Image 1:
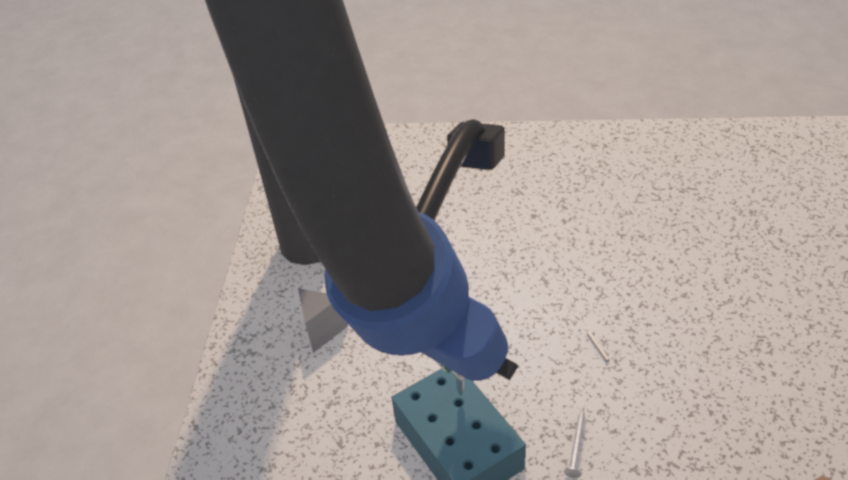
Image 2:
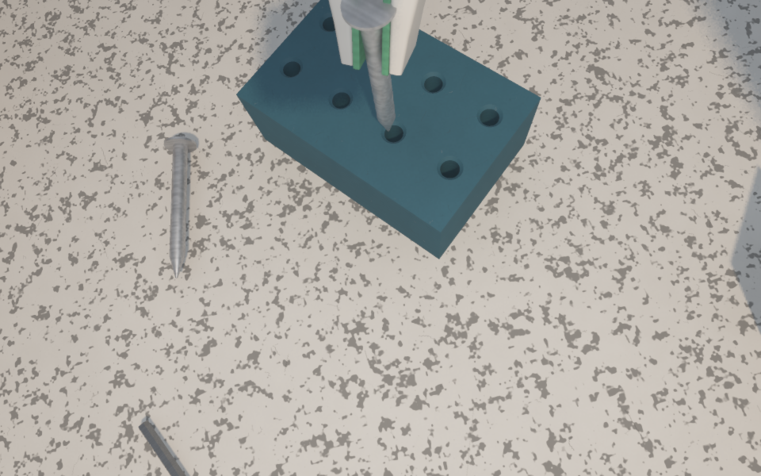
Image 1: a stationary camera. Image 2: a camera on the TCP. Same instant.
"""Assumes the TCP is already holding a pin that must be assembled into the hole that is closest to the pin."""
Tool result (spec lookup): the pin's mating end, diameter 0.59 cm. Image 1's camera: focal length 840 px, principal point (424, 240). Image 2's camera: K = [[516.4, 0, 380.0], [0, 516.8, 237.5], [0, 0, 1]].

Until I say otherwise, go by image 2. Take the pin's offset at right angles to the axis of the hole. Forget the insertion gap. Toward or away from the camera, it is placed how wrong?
Too much toward the camera

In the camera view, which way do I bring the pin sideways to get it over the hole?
To the right
